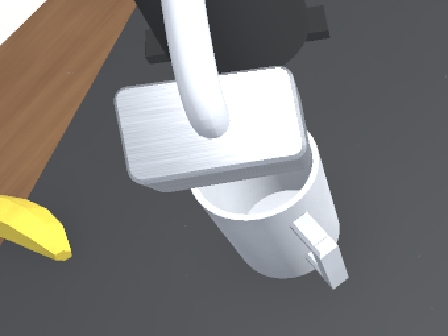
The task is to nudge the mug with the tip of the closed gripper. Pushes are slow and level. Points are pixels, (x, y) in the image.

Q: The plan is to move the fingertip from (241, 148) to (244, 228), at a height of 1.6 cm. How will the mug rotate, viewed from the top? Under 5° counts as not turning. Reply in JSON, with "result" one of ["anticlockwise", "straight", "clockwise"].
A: {"result": "anticlockwise"}
